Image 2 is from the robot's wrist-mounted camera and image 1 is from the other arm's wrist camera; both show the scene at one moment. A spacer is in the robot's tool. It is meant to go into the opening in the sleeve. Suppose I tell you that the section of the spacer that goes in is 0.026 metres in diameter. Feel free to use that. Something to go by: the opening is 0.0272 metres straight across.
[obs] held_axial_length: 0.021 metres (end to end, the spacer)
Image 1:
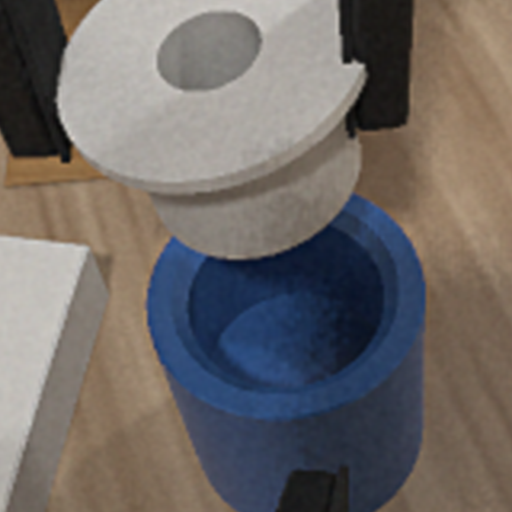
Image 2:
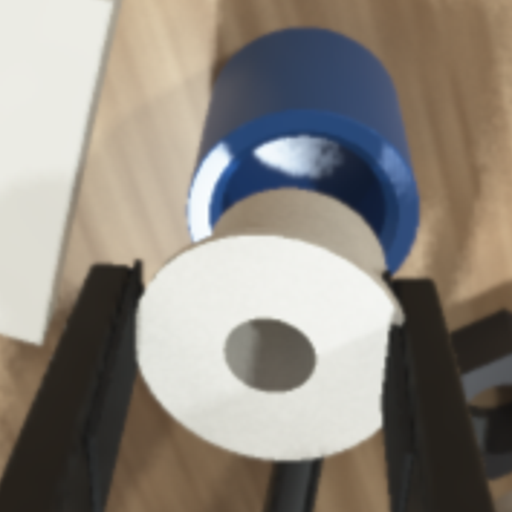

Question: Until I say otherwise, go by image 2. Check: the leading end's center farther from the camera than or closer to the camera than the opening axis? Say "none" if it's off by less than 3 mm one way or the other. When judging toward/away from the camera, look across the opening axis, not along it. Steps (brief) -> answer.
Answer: Image 2: leading end at [294, 269], opening at [303, 217]
Image 1: leading end at [255, 168], opening at [284, 291]
Let g be the gap along the axis, d the offset away from image 2's camera, and s the offset to the right in image 2
s ≈ -1.3 mm
In image 2 it looks 7.5 mm out along the axis: 0.48 g + 0.88 d + 0.01 s = 7.5
In image 1 it looks 15.3 mm out along the axis: 0.54 g - 0.84 d - 0.07 s = 15.3
Solving: g = 22.4 mm, d = -3.7 mm
=> closer

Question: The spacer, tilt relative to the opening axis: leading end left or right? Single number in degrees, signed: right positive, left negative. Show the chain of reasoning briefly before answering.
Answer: Leading end at [294, 269]
20 mm back along its center line: [271, 350]
If it were straight, that would be at [292, 351]
The difference has a component of 21.4 px left
At about 7.96 px/mm, that's 21.4 / 7.96 = 2.7 mm
Its tail end leans asin(2.7 / 20) = 8° that way, so its leading end points right
=> 8

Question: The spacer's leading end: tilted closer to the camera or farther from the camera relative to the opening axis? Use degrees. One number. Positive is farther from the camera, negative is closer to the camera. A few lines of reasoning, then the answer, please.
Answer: Leading end at [294, 269]
20 mm back along its center line: [271, 350]
If it were straight, that would be at [292, 351]
The difference has a component of 0.1 px farther from the camera
At about 6.34 px/mm, that's 0.1 / 6.34 = 0.0 mm
Its tail end leans asin(0.0 / 20) = 0° that way
=> 0
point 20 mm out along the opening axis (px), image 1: [269, 203]
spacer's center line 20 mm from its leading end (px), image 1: [211, 58]
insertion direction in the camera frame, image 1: [-0.03, 0.56, 0.83]
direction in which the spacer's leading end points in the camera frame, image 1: [0.11, 0.54, 0.84]
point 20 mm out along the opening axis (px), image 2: [303, 282]
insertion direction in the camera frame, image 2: [0.03, -0.35, 0.93]
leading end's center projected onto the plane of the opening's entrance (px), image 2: [296, 197]
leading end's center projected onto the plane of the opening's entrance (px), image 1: [273, 269]

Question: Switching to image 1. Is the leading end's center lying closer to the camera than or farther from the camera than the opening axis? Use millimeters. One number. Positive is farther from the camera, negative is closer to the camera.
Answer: 3.8

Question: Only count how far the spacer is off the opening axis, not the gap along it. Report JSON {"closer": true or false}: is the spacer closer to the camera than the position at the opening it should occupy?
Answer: {"closer": false}
